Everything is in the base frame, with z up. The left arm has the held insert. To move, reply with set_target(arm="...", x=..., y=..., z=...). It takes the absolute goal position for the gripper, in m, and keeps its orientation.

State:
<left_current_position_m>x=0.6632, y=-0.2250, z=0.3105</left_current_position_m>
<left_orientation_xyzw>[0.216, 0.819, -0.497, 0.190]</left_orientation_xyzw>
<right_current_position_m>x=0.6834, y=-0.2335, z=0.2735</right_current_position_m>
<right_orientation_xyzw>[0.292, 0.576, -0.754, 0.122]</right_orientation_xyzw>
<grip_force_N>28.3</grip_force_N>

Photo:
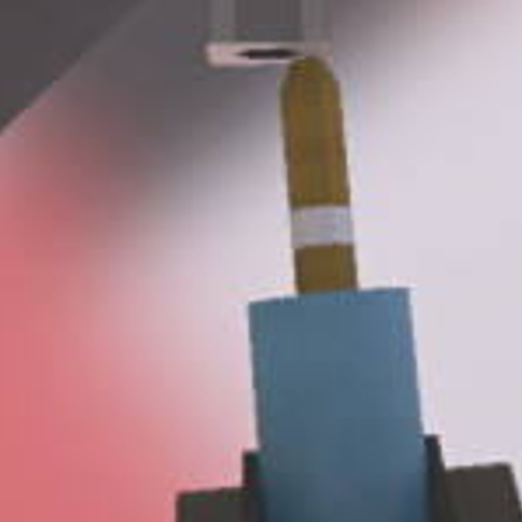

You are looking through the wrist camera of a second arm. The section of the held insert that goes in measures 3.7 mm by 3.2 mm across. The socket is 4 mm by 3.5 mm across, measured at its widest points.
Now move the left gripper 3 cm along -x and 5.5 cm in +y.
set_target(arm="left", x=0.6332, y=-0.1700, z=0.3105)
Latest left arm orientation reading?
[0.216, 0.819, -0.497, 0.190]
